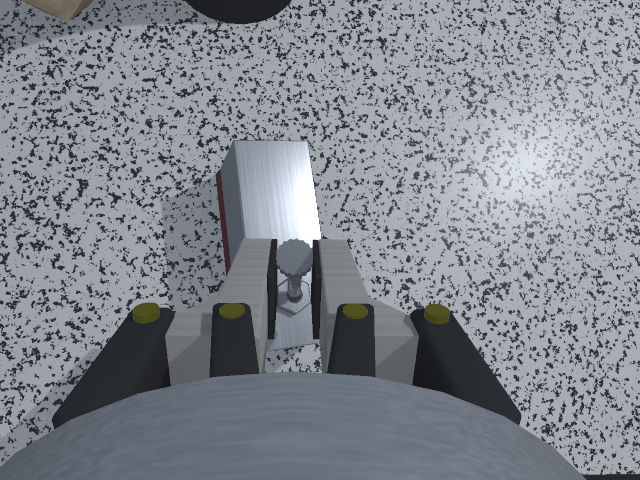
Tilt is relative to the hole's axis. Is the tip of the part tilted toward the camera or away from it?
away
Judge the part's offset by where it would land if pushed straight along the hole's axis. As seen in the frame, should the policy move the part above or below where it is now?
Below
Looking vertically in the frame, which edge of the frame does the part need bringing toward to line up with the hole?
The bottom edge
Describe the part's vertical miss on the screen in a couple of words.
Too far up
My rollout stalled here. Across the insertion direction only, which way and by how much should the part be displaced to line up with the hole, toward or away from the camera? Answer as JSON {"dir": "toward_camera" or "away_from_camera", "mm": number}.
{"dir": "away_from_camera", "mm": 1}
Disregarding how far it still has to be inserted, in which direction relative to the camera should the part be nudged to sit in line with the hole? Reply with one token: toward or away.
away
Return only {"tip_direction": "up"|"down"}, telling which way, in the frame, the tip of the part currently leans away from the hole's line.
{"tip_direction": "down"}
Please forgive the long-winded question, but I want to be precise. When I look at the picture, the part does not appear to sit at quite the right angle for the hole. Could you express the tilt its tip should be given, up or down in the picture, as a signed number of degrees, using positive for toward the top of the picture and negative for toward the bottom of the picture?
+16°
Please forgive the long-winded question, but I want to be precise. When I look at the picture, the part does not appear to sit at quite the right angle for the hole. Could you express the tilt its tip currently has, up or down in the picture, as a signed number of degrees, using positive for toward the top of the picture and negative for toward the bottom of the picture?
-16°
